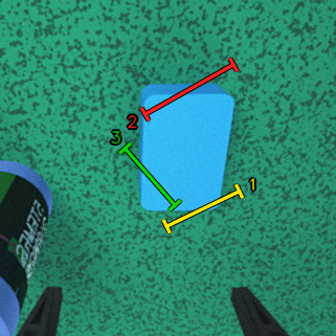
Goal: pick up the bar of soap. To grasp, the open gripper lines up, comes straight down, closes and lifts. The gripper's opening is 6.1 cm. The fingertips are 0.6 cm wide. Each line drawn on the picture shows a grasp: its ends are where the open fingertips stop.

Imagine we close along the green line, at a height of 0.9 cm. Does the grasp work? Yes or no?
No
